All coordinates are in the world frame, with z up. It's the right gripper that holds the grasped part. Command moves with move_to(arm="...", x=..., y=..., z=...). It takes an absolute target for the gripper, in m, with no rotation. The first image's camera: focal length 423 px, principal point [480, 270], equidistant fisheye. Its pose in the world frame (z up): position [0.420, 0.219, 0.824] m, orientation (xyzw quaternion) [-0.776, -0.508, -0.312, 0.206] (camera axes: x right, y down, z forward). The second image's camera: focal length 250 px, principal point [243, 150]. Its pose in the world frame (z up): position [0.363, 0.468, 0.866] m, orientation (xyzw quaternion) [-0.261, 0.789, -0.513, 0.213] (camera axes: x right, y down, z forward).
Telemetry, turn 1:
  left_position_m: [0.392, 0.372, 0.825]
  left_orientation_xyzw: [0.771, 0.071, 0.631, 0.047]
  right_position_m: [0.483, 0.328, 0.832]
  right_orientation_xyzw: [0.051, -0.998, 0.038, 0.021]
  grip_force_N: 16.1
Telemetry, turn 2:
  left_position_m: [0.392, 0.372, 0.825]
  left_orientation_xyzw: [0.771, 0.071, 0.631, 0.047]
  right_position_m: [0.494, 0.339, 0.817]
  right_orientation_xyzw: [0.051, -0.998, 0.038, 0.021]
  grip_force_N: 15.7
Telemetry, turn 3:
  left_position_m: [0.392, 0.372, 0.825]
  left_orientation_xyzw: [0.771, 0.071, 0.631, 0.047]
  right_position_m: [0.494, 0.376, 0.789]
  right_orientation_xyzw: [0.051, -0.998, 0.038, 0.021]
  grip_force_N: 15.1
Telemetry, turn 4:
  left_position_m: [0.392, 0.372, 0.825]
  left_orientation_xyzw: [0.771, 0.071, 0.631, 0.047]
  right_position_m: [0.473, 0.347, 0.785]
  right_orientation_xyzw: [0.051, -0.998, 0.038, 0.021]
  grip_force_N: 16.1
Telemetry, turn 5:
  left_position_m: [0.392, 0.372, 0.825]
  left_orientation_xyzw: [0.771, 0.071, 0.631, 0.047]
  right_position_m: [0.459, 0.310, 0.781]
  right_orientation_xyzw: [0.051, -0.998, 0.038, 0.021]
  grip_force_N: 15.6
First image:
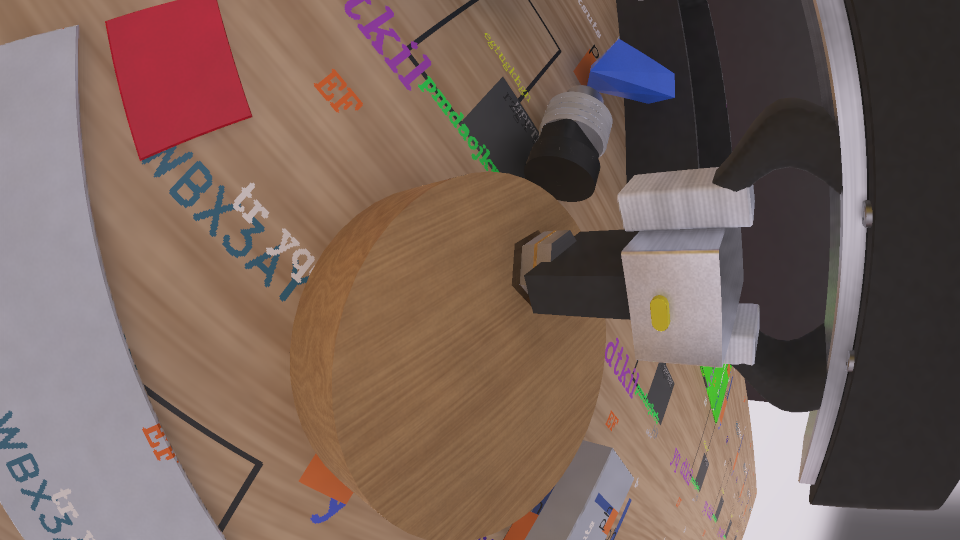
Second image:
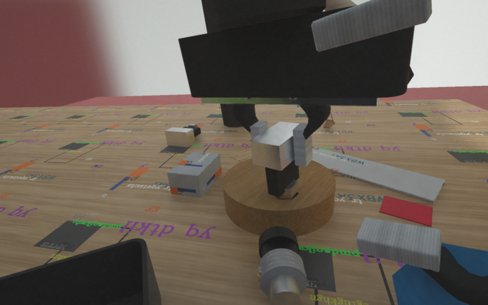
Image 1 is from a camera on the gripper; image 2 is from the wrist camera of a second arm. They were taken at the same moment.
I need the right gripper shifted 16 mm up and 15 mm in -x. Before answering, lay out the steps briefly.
Now at [0.459, 0.310, 0.781]
Move by [-0.015, 0.000, 0.016]
x: 0.459 - 0.015 = 0.444
y: 0.310 + 0.000 = 0.310
z: 0.781 + 0.016 = 0.797
Final answer: move_to(arm="right", x=0.444, y=0.310, z=0.797)
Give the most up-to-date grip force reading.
15.6 N
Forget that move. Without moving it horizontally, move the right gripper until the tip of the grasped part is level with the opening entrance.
move_to(arm="right", x=0.459, y=0.310, z=0.780)
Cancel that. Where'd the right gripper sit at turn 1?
[0.483, 0.328, 0.832]
